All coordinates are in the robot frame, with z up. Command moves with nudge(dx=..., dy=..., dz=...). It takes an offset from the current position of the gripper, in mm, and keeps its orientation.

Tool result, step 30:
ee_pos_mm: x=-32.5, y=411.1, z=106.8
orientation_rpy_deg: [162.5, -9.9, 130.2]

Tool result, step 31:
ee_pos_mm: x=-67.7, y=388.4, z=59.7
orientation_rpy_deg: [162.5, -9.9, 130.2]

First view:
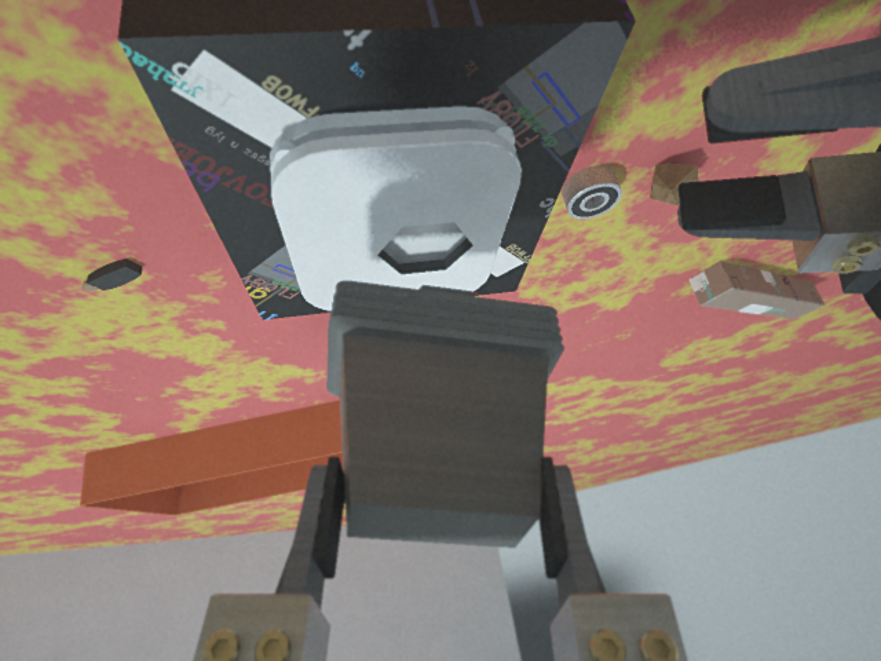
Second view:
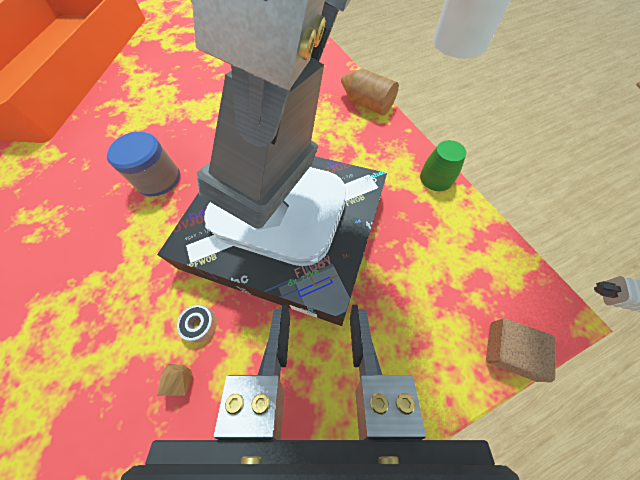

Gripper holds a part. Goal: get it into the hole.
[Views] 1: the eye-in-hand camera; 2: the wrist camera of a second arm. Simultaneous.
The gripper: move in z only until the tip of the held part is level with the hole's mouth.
nudge(dx=0.0, dy=0.0, dz=-25.0)
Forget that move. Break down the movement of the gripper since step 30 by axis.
x=-35.2, y=-22.7, z=-47.1
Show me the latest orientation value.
[162.5, -9.9, 130.2]
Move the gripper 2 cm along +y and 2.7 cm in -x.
nudge(dx=-27.0, dy=20.0, dz=0.0)
